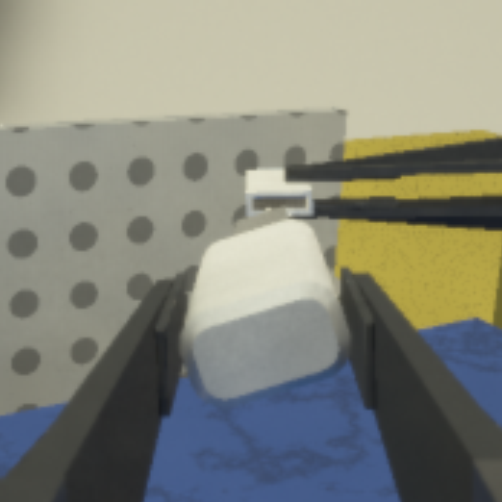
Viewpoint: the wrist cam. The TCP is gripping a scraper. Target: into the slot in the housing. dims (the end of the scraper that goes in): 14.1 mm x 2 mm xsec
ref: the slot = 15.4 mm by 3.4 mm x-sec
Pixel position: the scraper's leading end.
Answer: (261, 215)
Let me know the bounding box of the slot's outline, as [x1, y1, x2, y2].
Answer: [252, 197, 306, 210]
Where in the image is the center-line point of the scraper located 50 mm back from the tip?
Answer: (262, 246)
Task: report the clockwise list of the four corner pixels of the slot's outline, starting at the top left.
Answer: (252, 198), (305, 197), (306, 208), (252, 210)
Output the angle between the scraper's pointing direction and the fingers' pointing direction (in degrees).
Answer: 0.0 degrees
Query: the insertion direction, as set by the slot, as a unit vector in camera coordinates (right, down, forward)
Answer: [-0.02, -0.24, 0.97]
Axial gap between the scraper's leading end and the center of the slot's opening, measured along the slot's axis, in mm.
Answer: Unclear when looking along the axis: about 2 to 31 mm. A look from the side would help.
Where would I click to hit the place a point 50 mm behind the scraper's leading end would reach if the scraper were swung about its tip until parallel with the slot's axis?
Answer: (262, 258)
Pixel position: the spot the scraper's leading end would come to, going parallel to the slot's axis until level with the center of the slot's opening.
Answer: (261, 204)
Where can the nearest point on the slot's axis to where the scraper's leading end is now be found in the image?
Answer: (280, 214)
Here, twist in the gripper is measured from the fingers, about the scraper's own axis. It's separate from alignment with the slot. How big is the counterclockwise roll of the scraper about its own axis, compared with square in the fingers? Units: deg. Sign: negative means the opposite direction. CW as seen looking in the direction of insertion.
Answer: 15.7
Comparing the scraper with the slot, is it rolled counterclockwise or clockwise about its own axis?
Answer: counterclockwise
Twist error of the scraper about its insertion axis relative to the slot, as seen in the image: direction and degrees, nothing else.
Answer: counterclockwise 15.7°
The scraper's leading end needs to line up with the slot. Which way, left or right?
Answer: right
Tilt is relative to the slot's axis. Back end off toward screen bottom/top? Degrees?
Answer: Toward screen top, 3.0°
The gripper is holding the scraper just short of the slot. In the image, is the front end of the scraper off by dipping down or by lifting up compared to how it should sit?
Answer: down
